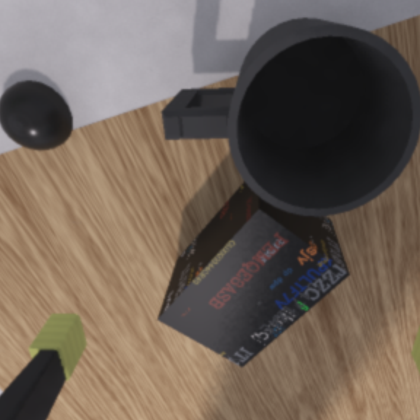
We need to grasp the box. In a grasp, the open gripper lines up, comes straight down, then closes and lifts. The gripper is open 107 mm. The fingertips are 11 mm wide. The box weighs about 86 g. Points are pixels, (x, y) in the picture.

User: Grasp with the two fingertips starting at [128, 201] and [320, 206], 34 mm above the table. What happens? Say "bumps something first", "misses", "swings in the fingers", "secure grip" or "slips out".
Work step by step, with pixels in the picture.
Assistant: Way in: clear.
The fingers overlap it by 26 mm from their tips.
They meet a corner or a slope.
That's too steep for friction to hold.
Answer: slips out
